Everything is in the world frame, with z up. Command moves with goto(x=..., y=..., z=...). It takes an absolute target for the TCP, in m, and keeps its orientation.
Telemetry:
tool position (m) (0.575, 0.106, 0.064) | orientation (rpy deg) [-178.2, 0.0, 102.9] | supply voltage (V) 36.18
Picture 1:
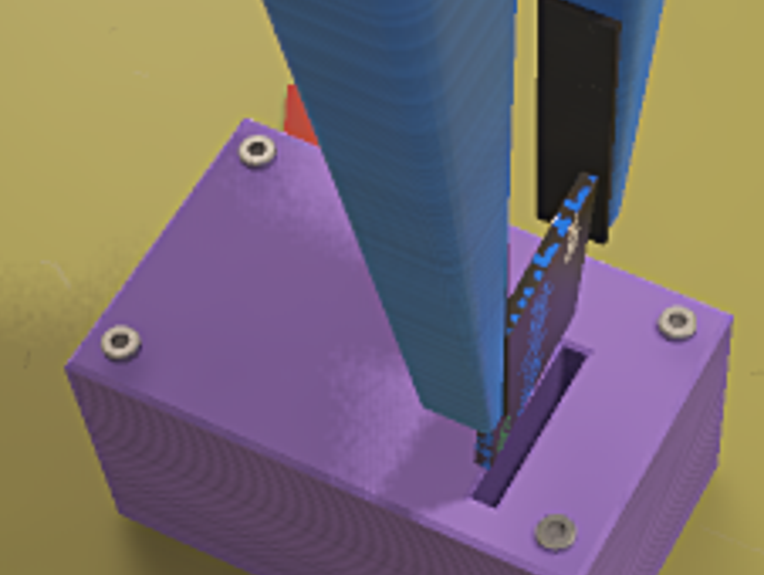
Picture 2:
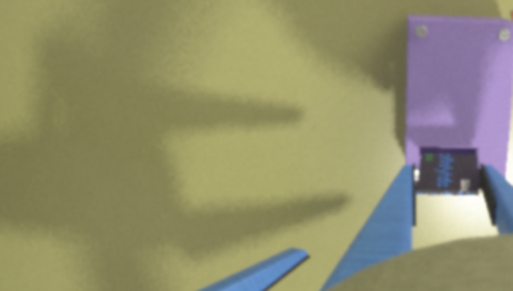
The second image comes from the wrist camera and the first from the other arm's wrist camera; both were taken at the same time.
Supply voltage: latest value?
36.18 V

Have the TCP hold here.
goto(x=0.575, y=0.106, z=0.064)
